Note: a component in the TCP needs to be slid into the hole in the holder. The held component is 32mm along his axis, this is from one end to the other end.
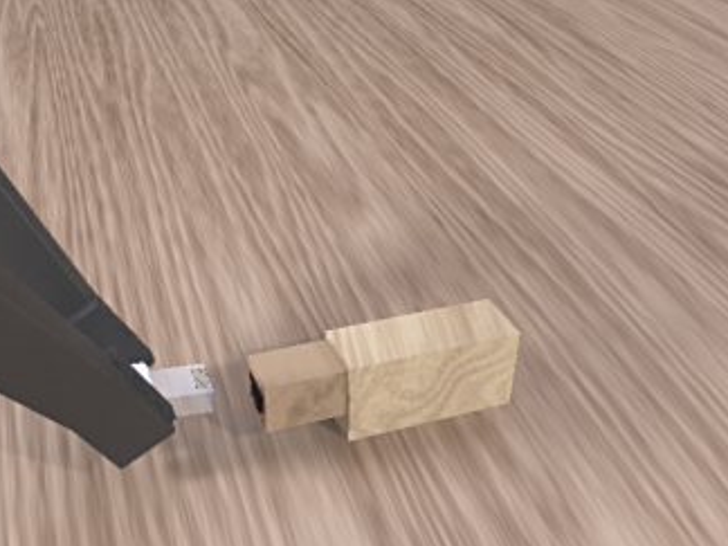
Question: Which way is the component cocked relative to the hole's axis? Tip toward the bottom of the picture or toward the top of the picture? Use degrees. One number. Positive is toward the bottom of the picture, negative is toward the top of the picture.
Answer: 4
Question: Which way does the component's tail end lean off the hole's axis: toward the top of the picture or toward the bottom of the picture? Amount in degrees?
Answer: Up, 4°
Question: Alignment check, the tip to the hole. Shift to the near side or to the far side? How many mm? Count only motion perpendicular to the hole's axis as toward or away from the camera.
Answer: Can't tell exactly from this view: somewhere between 6.0 mm to the near side and 6.0 mm to the far side. I'd look again from closer, or from another side.
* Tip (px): (208, 387)
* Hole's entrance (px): (257, 393)
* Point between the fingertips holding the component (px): (132, 405)
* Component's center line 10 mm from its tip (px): (170, 392)
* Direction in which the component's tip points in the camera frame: [0.97, -0.14, 0.21]
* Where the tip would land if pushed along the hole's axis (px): (251, 378)
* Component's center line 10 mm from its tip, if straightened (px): (170, 395)
